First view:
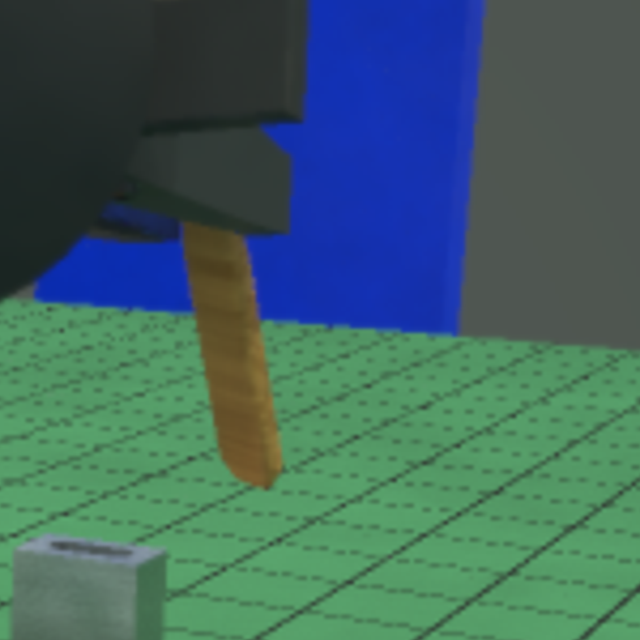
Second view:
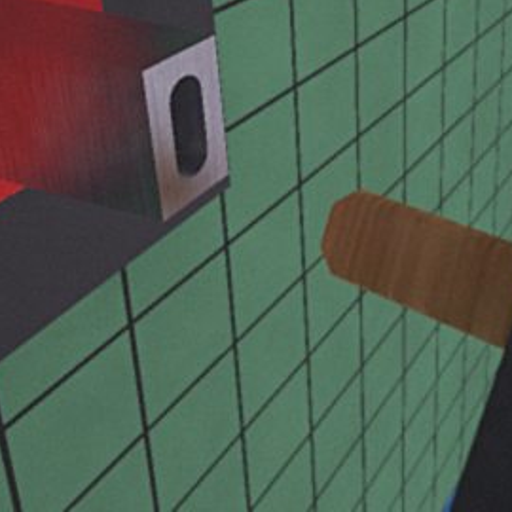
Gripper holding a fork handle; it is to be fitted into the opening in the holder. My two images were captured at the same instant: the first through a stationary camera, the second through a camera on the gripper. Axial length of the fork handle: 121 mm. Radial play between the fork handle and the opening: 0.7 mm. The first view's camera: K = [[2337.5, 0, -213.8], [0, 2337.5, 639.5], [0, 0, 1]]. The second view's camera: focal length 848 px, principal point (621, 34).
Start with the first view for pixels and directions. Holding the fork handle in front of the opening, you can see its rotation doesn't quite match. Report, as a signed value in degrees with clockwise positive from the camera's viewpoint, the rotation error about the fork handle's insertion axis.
+31 degrees
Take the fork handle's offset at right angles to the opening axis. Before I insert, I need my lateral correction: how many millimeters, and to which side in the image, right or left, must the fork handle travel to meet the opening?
27.2 mm, left
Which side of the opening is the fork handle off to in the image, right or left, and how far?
Right, 27.2 mm
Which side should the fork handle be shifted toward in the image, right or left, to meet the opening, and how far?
Left, 27.2 mm
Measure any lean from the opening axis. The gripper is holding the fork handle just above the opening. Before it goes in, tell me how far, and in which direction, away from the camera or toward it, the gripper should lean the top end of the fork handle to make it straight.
13 degrees, away from the camera
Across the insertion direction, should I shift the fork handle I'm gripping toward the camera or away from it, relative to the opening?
I should shift it toward the camera.
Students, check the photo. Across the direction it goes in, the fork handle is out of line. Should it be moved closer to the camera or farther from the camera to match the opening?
Closer
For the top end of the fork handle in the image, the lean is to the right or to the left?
left
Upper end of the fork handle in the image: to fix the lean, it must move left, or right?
right
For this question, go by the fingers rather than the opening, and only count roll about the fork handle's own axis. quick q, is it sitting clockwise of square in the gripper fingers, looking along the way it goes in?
yes
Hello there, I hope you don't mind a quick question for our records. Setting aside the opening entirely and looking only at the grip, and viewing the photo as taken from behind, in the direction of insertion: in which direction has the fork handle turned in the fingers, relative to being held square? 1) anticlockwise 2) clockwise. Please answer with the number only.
2
